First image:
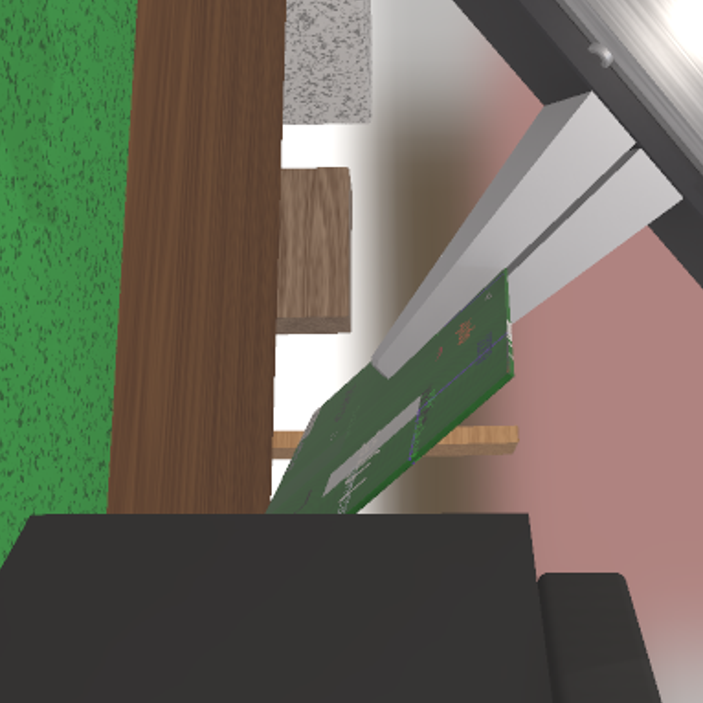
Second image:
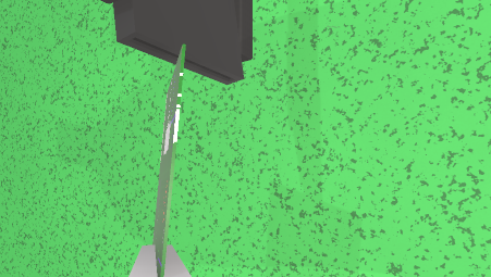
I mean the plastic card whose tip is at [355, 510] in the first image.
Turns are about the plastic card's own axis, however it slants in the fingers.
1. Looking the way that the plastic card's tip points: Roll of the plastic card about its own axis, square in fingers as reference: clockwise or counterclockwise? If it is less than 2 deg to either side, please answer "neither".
neither
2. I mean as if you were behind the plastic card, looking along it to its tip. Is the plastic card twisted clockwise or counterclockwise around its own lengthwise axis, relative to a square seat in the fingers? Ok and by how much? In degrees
clockwise, 1 deg
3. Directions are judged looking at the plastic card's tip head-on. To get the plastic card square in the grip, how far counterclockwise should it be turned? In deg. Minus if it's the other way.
-1
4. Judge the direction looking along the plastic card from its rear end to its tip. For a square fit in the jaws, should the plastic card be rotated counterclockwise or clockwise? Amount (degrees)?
counterclockwise, 1 deg
